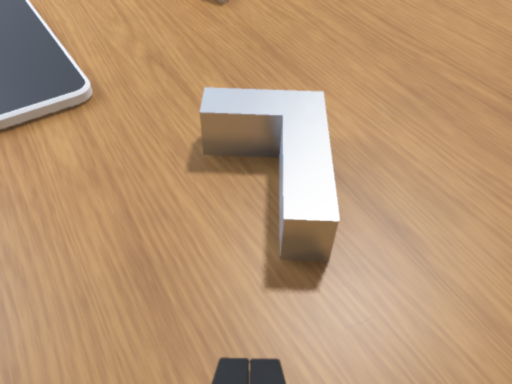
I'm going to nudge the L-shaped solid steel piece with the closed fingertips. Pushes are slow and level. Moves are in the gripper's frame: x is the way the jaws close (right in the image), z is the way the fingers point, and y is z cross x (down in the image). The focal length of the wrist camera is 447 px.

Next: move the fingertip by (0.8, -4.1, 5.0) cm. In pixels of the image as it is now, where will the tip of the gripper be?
(272, 215)

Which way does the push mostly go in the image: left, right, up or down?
up

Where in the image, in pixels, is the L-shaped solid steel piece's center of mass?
(282, 152)

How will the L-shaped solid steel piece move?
It slides along with almost no turn.
